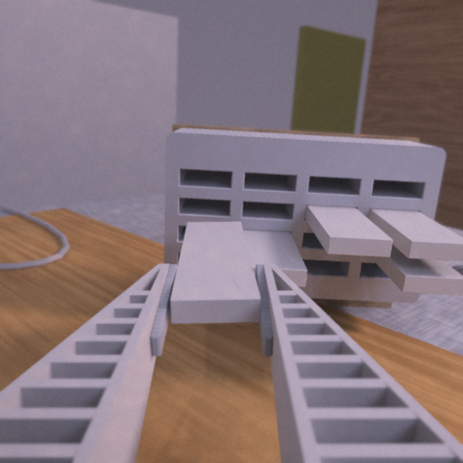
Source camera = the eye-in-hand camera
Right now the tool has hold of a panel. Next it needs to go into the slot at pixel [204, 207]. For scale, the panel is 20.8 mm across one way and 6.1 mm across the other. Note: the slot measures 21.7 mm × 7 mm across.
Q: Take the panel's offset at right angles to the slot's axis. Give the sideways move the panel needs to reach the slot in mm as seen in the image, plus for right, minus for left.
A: -4.7 mm

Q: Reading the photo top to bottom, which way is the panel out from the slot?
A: Toward the bottom

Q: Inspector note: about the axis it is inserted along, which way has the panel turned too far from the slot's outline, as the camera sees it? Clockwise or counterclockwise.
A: counterclockwise

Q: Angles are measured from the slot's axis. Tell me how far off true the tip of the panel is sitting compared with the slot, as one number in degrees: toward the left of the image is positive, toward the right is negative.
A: 2°

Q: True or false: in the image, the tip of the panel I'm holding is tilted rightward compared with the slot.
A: False
